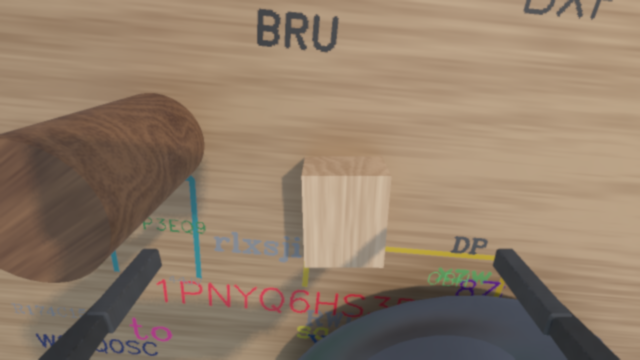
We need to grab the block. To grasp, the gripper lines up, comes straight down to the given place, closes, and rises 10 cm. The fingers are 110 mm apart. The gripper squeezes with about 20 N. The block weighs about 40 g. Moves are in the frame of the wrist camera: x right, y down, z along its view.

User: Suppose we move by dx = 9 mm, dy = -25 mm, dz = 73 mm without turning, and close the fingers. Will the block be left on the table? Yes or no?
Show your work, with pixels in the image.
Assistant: Open fingertips: (241, 180) and (439, 179)
Their height above the table: 6 mm
Way in: clear.
The fingers overlap it by 22 mm from their tips.
Width at the pads: 42 mm
Once gripped, the pads press on it head-on.
Weight: about 40 g
Center of mass: (343, 211), 16 mm horizontally from the middle of where it's gripped
The pads can hold that.
Answer: No

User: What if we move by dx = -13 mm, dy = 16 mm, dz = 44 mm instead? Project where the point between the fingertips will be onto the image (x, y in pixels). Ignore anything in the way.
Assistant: (295, 269)

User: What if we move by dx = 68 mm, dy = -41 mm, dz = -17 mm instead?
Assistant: (571, 125)

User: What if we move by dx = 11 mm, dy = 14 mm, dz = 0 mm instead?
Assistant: (359, 300)

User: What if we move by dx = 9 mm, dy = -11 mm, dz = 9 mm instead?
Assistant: (349, 219)
